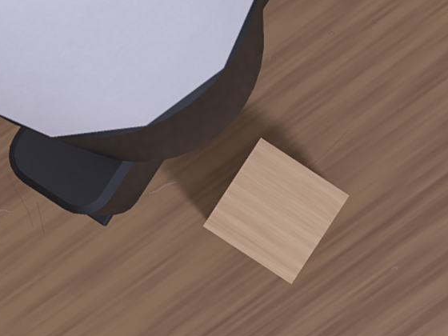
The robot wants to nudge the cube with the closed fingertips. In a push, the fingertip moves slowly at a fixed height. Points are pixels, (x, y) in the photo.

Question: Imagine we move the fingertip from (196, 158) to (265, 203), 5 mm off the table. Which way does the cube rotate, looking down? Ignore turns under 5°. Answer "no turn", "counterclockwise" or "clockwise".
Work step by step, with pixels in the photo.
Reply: In the photo, it goes mostly right.
The center of mass is at (275, 211).
The push's line passes through the center of mass.
Pushing right, through the center of mass, slides it with almost no turn.
Answer: no turn
